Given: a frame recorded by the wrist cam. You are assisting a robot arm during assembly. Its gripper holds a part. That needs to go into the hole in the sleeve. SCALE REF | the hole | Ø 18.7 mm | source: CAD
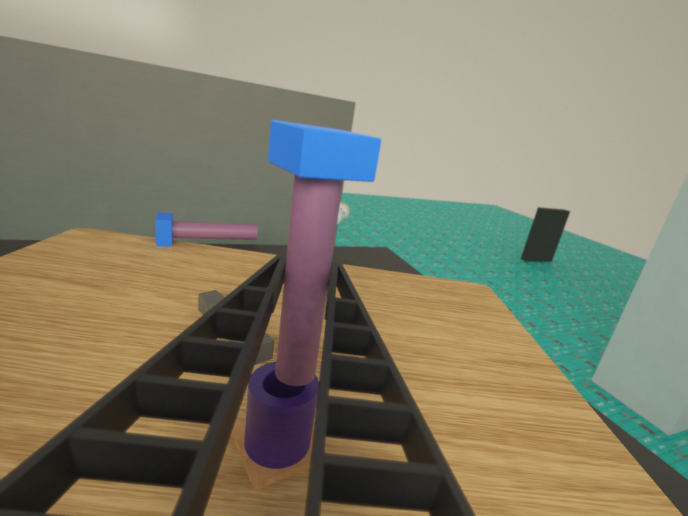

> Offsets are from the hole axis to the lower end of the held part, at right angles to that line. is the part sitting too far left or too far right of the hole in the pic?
too far right
